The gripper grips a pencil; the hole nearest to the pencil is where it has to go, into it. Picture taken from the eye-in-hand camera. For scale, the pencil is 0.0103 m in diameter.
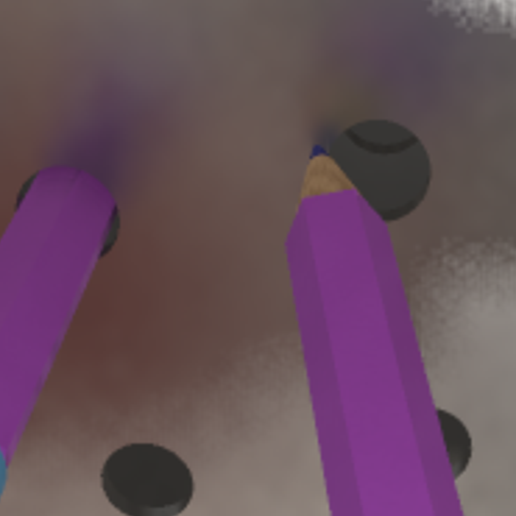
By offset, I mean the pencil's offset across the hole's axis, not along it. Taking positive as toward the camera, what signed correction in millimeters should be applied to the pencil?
-1.6 mm
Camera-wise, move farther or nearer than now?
Farther
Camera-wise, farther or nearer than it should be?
Nearer
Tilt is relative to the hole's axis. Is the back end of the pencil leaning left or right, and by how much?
Right, 10°
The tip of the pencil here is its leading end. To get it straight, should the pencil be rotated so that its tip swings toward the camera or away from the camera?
Away from the camera
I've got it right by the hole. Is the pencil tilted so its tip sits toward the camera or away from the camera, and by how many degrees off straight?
Tip toward the camera, 5°
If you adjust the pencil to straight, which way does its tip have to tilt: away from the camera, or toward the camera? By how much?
Away from the camera, 5 degrees
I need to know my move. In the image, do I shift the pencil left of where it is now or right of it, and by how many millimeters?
Right of it, 6.8 mm
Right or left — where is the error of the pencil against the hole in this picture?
Left
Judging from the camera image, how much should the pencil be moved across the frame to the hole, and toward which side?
6.8 mm toward the right
